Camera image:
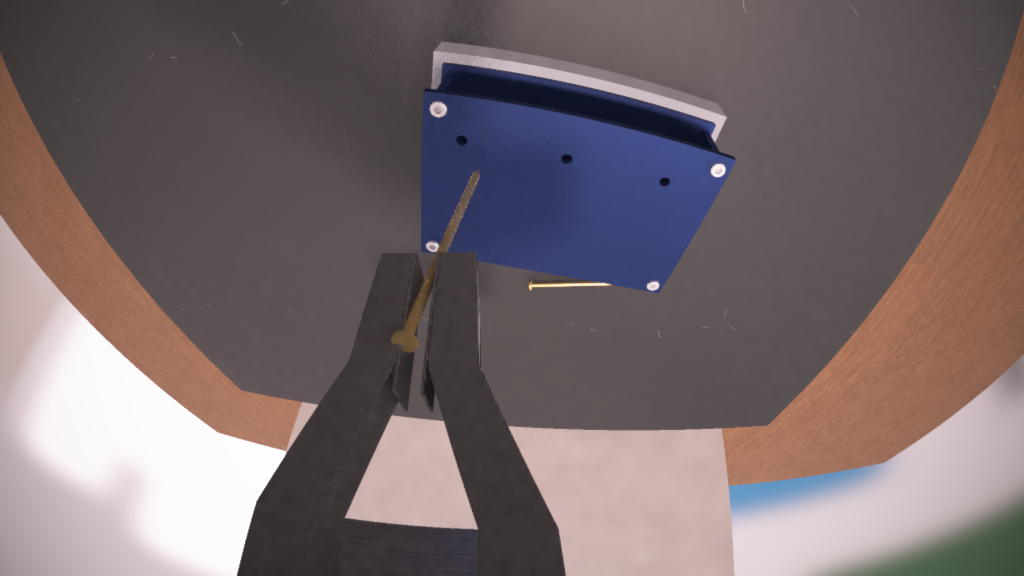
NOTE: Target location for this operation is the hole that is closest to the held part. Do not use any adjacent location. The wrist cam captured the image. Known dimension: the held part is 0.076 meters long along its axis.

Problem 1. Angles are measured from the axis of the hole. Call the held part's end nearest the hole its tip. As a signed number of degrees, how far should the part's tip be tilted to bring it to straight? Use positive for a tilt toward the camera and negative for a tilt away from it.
+6°
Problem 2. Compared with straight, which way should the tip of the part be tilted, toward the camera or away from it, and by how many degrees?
Toward the camera, 6°
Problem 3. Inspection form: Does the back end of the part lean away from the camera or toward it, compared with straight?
The back end leans 6° toward the camera.
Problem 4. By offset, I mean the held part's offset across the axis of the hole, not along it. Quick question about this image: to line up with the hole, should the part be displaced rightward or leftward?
It should be displaced leftward.
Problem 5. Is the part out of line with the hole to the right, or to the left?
right
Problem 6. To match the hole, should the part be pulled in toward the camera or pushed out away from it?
Pulled in
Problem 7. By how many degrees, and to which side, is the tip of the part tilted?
5° to the right
